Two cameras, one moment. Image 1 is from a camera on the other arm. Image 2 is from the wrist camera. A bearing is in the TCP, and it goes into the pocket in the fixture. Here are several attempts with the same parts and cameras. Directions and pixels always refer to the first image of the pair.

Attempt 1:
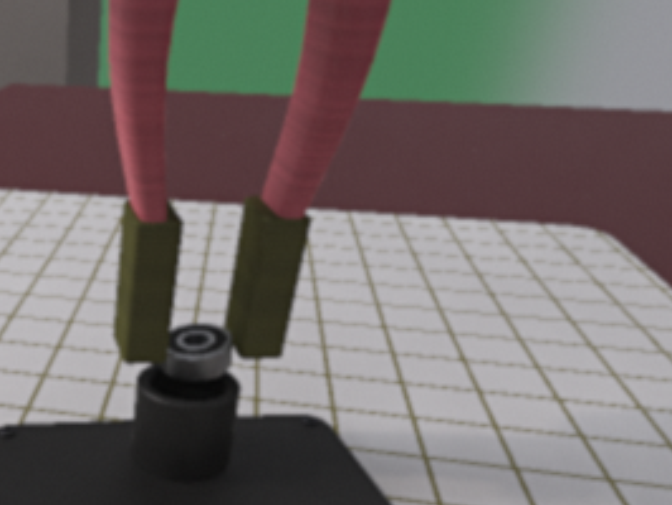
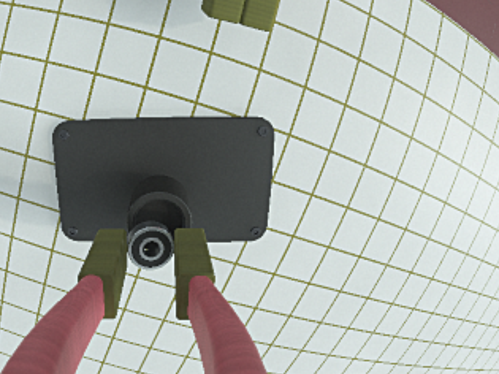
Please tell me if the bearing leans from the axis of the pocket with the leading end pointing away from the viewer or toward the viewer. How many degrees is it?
Away, 6 degrees
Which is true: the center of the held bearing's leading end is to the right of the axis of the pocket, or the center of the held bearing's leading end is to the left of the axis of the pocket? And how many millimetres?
Right, 1.3 mm
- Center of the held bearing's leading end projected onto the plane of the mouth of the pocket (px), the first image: x=195, y=367
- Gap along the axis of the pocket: 1.6 mm

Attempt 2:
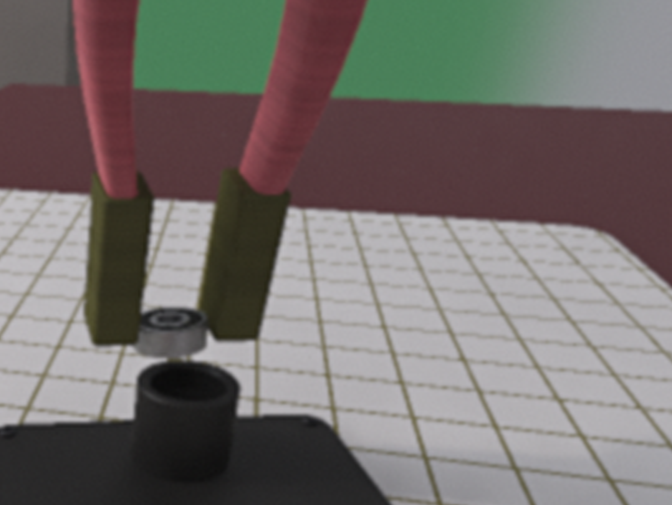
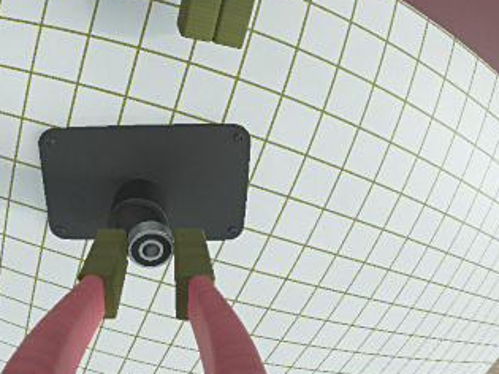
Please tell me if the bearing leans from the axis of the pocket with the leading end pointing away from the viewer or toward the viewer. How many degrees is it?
Toward, 2 degrees
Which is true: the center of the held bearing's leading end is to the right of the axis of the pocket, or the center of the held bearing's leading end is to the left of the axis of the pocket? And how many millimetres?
Left, 5.3 mm
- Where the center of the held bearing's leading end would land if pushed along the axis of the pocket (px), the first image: x=165, y=381
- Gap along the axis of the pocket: 9.7 mm

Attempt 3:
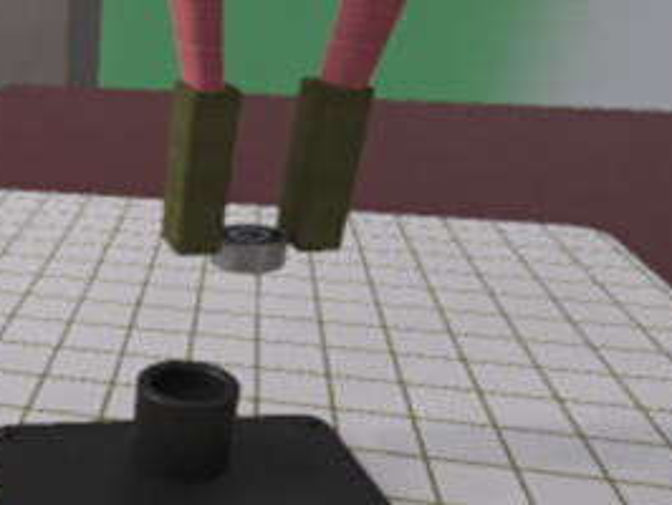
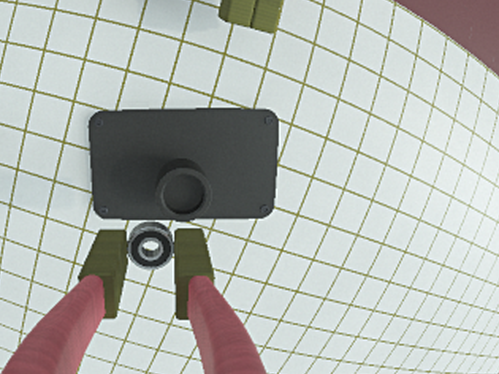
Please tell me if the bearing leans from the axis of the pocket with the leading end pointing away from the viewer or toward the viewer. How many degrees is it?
Away, 1 degree
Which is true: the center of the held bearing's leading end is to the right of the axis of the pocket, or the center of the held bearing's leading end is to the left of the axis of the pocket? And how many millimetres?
Right, 9.4 mm
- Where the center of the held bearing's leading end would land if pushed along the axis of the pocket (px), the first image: x=231, y=360
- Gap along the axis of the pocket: 25.8 mm

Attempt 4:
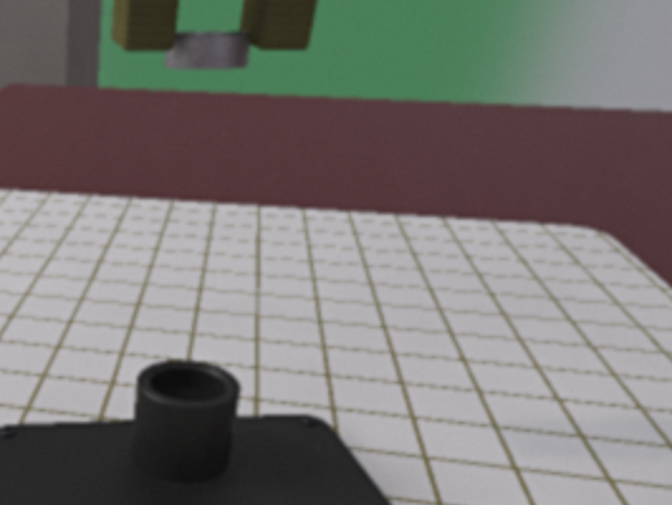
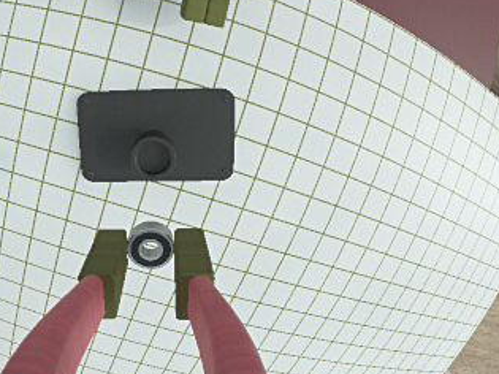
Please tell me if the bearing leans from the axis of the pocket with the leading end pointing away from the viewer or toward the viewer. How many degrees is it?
Toward, 3 degrees
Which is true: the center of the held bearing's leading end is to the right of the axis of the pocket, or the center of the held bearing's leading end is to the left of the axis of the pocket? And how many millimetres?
Left, 4.3 mm
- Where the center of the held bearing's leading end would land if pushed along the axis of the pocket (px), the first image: x=173, y=354
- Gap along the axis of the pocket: 66.6 mm

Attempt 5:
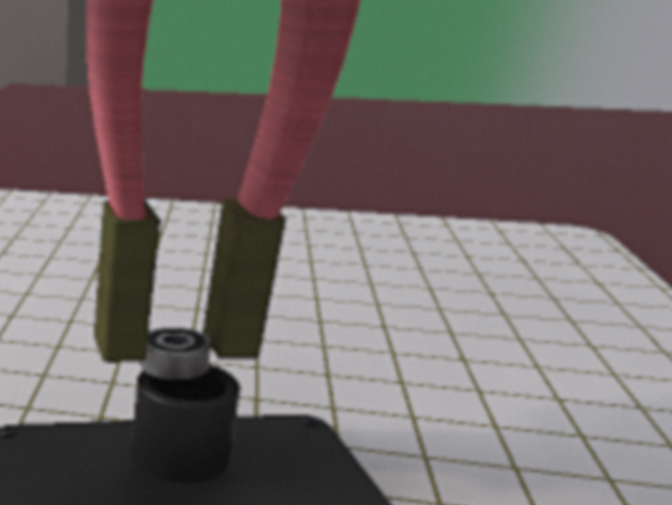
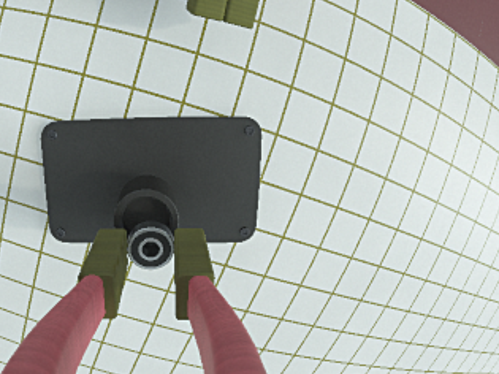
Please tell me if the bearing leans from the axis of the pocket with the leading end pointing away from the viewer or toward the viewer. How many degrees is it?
Toward, 1 degree
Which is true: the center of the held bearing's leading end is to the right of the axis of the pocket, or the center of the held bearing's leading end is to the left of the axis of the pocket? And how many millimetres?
Left, 3.9 mm
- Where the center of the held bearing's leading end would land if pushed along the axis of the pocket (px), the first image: x=173, y=366
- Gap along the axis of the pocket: 1.0 mm

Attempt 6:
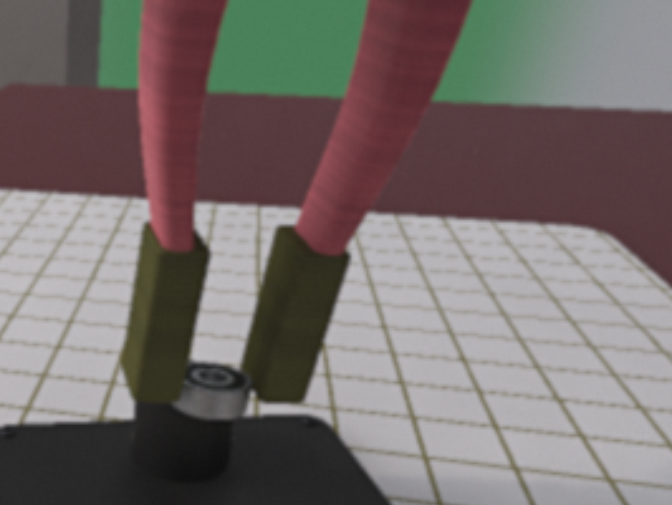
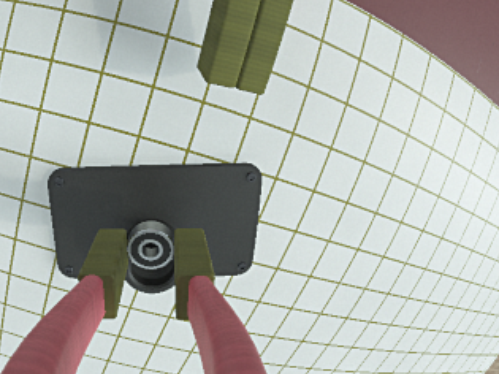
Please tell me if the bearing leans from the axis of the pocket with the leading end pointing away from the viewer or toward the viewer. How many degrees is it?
Toward, 4 degrees
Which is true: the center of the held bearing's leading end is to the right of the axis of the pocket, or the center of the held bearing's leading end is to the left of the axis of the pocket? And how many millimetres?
Right, 5.0 mm
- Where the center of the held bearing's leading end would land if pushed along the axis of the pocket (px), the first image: x=206, y=410
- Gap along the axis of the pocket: 2.1 mm
